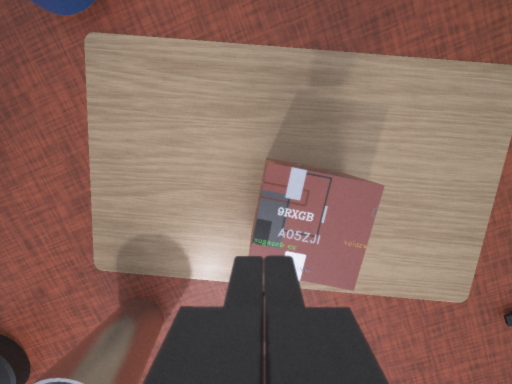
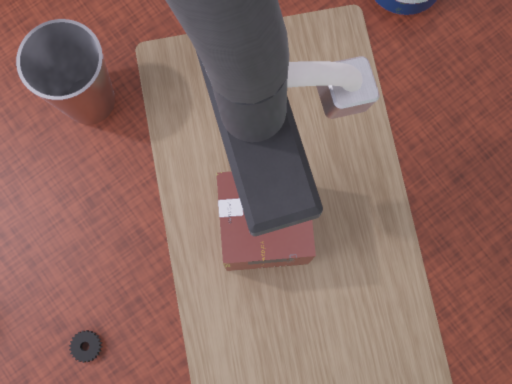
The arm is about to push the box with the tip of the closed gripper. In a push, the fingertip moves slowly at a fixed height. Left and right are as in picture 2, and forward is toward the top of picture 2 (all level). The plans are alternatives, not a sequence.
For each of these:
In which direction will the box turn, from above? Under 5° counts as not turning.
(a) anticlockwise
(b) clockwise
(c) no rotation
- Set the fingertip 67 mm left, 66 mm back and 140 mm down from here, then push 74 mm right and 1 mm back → a
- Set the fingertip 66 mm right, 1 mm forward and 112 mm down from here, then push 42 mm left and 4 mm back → a
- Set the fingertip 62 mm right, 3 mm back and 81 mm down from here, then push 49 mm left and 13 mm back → a
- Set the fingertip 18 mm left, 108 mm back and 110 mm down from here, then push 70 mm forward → b
